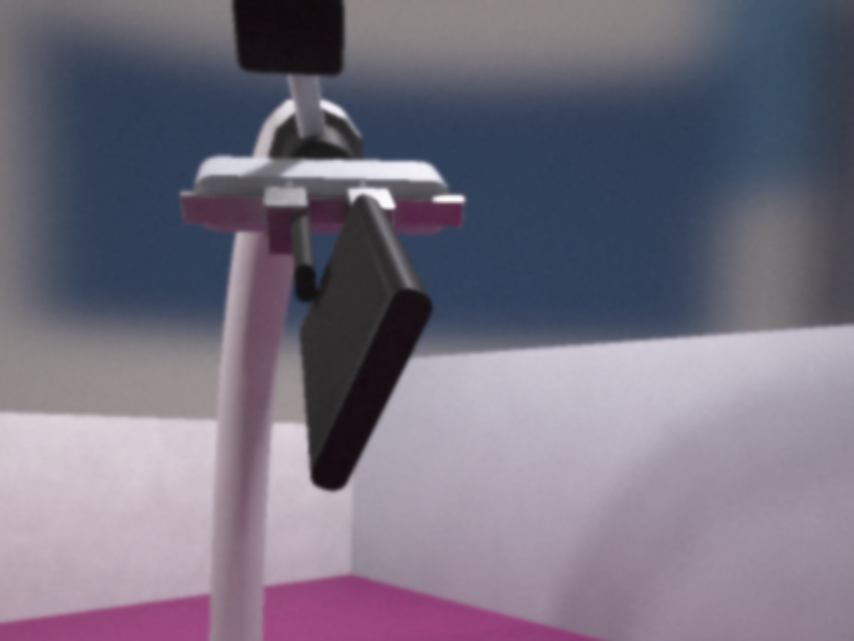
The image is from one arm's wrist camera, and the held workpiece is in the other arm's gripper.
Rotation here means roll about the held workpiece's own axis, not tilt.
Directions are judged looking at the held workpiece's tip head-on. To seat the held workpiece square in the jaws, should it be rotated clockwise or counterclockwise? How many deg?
24 deg counterclockwise
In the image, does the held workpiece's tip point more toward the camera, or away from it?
toward
